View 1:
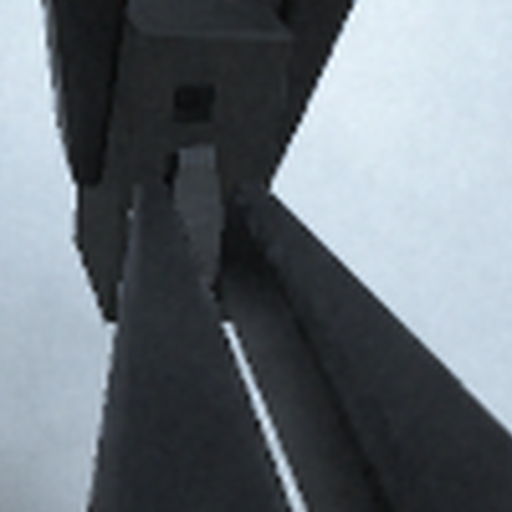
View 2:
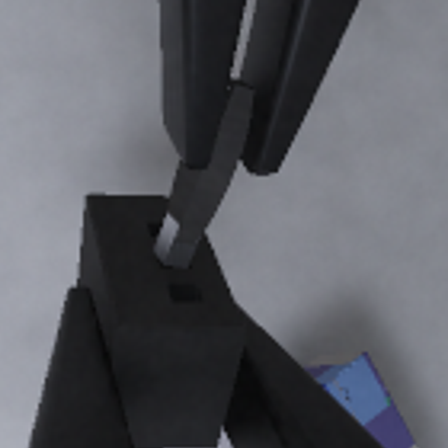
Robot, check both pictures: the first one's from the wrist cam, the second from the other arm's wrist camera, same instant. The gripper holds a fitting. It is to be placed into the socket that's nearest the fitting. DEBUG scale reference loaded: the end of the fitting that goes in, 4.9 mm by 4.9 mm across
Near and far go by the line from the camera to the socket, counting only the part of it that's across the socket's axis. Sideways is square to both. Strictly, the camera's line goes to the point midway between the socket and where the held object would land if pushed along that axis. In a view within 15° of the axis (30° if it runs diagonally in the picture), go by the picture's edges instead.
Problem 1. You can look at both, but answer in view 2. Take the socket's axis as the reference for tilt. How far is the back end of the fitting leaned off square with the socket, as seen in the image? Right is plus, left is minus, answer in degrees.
12°
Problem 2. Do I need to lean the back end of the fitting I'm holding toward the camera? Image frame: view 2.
Yes.
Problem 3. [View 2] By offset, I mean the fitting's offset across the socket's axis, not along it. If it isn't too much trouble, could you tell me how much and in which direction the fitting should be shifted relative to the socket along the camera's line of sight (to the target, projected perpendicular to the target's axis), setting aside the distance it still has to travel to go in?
2.5 mm away from the camera
